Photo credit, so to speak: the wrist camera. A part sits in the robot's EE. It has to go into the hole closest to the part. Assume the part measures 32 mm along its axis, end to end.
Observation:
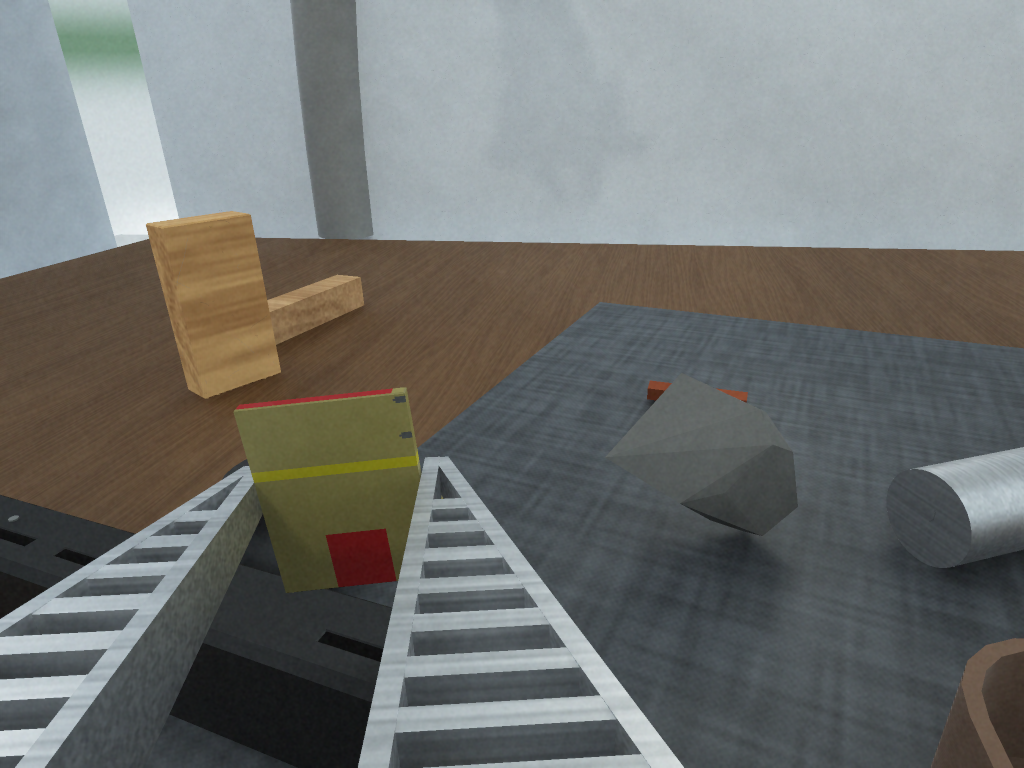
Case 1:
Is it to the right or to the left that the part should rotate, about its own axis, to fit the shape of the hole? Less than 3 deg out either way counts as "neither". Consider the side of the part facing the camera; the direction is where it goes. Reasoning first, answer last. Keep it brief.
Across its lower end, its midline runs from (288, 589) to (437, 573)
Matched to the hole, that would run from (303, 568) to (428, 595)
So it's rolled about 24° to the right
Final answer: left

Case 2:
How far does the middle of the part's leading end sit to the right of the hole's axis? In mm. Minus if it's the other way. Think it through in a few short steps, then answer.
Lower end at (363, 581), hole at (382, 654)
Gap along the axis ≈ 14.0 mm
Pushed straight in, it lands at (373, 646)
Its miss has a component of 7.3 px to the left
Scale that way ≈ 6.25 px/mm
Offset = 7.3 / 6.25 = 1.2 mm
Final answer: -1.2

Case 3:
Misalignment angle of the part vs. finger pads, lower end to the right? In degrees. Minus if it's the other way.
+4

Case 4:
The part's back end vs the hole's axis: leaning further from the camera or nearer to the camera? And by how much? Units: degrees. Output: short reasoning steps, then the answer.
If it were straight, the part would be seen about 50° from end-on
It's seen about 53° from end-on
Its back end leans 53 - 50 = 3° further from the camera, so its lower end points nearer to the camera
Final answer: 3 deg further

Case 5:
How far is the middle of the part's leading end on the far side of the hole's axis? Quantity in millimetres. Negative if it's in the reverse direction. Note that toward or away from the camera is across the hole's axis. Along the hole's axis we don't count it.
+2.2

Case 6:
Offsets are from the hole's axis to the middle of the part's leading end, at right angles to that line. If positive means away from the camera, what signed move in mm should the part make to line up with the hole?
-2.2 mm

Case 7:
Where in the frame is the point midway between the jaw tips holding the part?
(348, 474)

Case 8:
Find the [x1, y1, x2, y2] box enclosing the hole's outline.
[317, 630, 450, 681]

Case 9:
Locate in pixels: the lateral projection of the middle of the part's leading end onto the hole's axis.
(372, 588)
